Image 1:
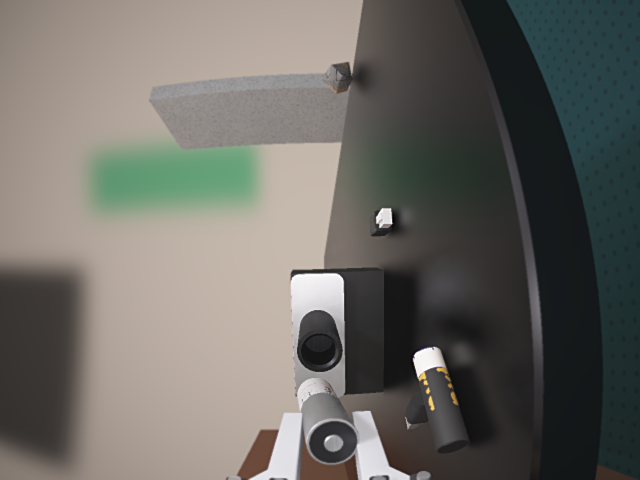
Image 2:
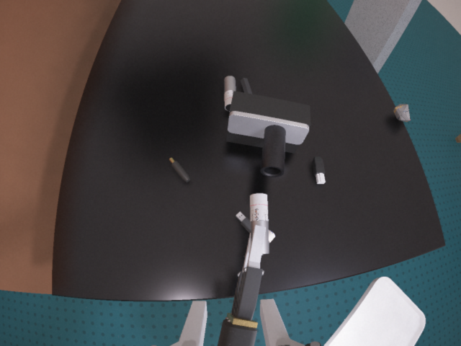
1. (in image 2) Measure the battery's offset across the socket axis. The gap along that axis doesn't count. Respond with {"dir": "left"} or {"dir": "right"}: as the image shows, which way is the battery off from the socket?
{"dir": "left"}
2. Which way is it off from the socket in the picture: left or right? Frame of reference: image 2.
Left
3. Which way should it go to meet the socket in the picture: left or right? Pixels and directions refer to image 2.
Right
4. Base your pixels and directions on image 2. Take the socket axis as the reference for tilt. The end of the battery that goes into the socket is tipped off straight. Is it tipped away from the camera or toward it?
toward
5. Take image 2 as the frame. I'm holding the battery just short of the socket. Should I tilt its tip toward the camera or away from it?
Away from the camera.
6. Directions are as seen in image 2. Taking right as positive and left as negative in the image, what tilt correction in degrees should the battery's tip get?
8°
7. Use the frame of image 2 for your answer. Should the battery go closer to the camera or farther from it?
Farther
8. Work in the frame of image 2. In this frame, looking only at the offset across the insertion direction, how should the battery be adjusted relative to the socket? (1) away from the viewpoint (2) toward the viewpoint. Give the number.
1
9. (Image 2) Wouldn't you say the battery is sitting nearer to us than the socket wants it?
Yes
